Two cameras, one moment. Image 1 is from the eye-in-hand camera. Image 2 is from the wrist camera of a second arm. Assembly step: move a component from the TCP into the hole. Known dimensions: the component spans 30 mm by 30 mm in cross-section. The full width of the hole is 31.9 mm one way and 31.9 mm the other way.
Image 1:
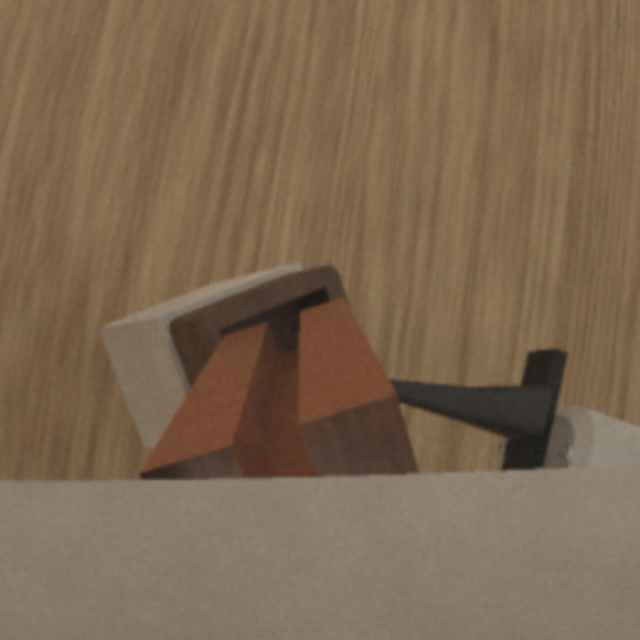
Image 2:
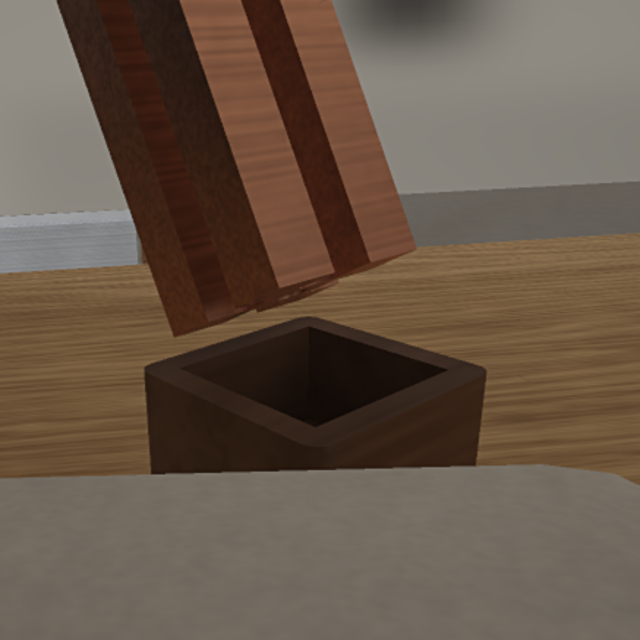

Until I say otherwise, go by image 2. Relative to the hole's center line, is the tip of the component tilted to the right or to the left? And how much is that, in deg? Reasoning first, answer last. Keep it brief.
Tip at (291, 294)
30 mm back along its center line: (232, 122)
If it were straight, that would be at (293, 101)
The difference has a component of 65.0 px to the left
At about 6.35 px/mm, that's 65.0 / 6.35 = 10.2 mm
Its tail end leans asin(10.2 / 30) = 20° that way, so its tip points to the right
So: right, 20°
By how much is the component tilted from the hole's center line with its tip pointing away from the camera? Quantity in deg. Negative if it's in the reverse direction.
-20
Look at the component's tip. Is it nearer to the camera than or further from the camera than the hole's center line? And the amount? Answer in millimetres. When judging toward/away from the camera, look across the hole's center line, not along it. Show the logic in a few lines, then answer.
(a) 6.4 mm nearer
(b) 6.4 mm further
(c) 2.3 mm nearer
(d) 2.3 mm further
Image 2: tip at (291, 294), hole at (311, 369)
Image 1: tip at (303, 375), hole at (294, 365)
Let g be the gap along the axis, d the offset away from image 2's camera, and s the offset to the right in image 2
s ≈ -3.5 mm
In image 2 it looks 12.2 mm out along the axis: 0.93 g + 0.37 d + 0.01 s = 12.2
In image 1 it looks 2.2 mm out along the axis: 0.44 g - 0.82 d + 0.36 s = 2.2
Solving: g = 12.2 mm, d = 2.3 mm
So: d
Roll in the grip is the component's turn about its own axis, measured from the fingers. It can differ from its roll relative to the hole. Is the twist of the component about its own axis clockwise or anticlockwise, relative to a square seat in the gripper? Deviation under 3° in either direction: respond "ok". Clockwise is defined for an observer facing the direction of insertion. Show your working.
Across its tip, its midline runs from (221, 315) to (353, 276)
Square in the fingers, that would run from (210, 321) to (367, 270)
So it's rolled about 16° anticlockwise
So: anticlockwise
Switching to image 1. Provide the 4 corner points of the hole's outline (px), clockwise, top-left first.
(218, 329), (325, 286), (363, 398), (262, 447)
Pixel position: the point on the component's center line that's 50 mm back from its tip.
(304, 429)
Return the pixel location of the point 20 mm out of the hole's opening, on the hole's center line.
(331, 366)
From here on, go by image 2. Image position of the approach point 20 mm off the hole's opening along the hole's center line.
(314, 251)
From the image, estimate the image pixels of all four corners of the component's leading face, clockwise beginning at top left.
(174, 337), (279, 288), (417, 249), (300, 299)
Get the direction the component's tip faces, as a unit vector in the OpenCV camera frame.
[0.33, 0.94, 0.02]
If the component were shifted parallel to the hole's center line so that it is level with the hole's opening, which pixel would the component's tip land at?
(291, 363)
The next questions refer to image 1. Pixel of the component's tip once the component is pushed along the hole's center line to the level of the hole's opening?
(281, 374)
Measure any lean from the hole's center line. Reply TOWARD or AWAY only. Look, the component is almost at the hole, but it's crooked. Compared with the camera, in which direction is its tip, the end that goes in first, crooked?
AWAY
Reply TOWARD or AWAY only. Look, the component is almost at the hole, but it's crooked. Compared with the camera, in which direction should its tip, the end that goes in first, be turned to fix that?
TOWARD
